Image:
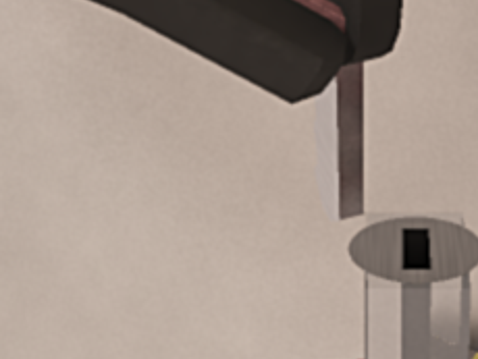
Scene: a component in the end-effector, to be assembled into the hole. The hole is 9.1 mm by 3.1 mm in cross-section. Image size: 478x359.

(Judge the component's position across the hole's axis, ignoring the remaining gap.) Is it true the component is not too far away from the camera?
Yes
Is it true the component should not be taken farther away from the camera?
No
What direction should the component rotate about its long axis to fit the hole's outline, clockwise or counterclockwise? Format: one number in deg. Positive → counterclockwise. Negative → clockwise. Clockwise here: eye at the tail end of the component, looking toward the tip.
-21
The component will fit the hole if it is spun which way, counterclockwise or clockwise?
clockwise
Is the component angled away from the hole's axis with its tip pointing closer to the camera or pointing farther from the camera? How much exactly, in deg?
17° farther
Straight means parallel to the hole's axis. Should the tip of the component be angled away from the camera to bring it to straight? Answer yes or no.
no
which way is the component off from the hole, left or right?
left
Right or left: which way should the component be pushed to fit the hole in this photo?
It should be pushed to the right.
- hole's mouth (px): [416, 248]
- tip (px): [338, 210]
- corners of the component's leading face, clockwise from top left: [322, 205], [346, 199], [354, 215], [330, 221]
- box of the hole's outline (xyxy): [401, 229, 431, 269]
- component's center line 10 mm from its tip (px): [336, 140]
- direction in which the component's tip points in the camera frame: [0.04, 0.71, 0.70]
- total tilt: 17°
